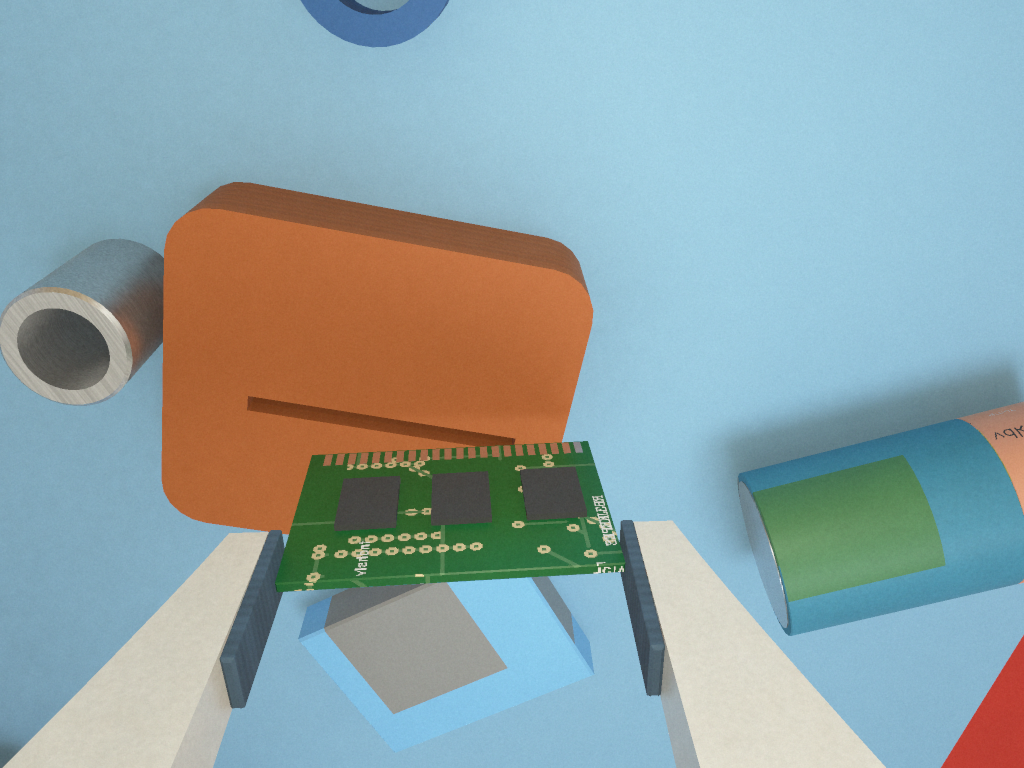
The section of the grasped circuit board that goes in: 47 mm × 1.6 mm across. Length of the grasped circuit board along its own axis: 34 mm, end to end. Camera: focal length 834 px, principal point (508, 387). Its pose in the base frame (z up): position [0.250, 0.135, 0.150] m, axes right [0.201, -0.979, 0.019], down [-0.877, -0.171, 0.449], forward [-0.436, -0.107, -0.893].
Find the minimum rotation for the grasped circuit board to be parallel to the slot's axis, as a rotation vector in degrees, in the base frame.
[-2, -2, 0]
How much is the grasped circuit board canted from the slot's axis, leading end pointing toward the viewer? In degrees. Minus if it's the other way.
-2
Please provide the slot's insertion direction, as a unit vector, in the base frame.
[0.00, 0.00, -1.00]
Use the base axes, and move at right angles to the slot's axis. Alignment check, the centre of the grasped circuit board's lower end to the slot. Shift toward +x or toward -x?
-x
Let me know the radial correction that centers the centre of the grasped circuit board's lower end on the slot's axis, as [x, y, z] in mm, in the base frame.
[-2.3, 12.5, 0.0]
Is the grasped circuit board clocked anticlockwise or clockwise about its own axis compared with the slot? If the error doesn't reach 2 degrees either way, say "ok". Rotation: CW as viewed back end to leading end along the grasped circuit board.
anticlockwise
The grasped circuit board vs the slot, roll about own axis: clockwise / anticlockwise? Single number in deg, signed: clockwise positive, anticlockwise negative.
-12
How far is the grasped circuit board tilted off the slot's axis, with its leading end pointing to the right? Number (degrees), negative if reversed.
-2
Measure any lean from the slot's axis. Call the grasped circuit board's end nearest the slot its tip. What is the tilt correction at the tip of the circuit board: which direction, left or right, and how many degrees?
Right, 2°
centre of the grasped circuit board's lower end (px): (451, 451)
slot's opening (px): (383, 424)
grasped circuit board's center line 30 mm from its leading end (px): (452, 559)
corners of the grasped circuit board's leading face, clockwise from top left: (314, 454), (585, 440), (585, 448), (315, 462)
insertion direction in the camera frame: [-0.02, -0.45, 0.89]
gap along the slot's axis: 9.2 mm
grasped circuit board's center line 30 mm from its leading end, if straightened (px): (442, 563)
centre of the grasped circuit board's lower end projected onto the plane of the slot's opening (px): (453, 425)
